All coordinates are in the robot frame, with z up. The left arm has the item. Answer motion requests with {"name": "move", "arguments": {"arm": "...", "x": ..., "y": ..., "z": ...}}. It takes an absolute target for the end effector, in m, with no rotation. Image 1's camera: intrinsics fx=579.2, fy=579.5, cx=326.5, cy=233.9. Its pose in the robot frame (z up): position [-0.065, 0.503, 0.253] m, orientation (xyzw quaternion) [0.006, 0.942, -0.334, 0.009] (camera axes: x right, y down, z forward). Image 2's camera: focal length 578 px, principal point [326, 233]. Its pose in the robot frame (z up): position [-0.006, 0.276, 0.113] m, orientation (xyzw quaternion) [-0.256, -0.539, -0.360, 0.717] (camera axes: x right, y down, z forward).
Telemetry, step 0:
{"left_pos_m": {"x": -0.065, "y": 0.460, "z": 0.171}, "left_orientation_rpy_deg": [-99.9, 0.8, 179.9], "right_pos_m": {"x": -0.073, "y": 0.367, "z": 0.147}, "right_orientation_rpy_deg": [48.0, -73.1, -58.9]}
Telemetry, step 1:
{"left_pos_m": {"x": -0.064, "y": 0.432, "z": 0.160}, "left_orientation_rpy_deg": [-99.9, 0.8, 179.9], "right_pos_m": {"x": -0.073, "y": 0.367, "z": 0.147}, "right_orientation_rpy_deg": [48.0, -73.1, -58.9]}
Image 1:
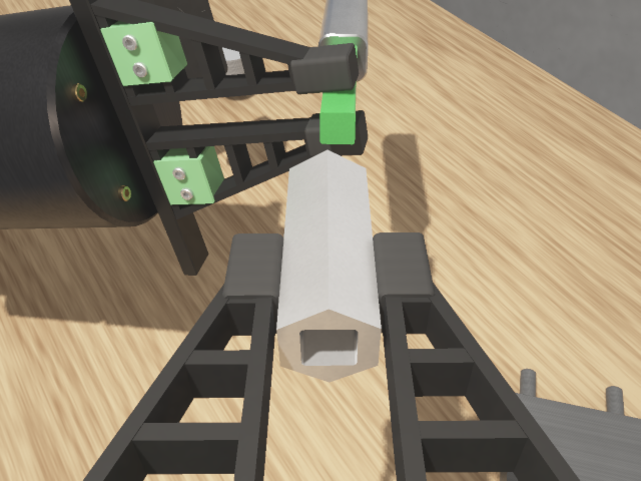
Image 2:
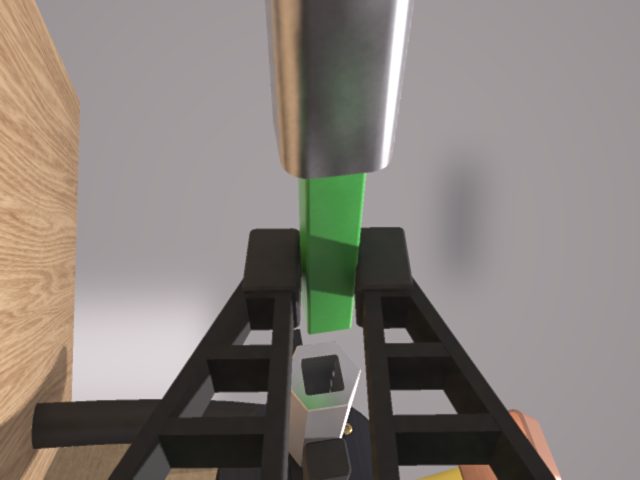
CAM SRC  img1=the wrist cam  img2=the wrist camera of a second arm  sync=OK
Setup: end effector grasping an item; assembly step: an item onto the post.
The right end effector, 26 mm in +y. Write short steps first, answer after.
Now at {"x": -0.073, "y": 0.367, "z": 0.147}
Move by {"x": 0.000, "y": 0.026, "z": 0.000}
x: -0.073 + 0.000 = -0.073
y: 0.367 + 0.026 = 0.393
z: 0.147 + 0.000 = 0.147
=> {"name": "move", "arguments": {"arm": "right", "x": -0.073, "y": 0.393, "z": 0.147}}
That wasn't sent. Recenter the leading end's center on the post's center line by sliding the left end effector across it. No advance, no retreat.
{"name": "move", "arguments": {"arm": "left", "x": -0.065, "y": 0.432, "z": 0.161}}
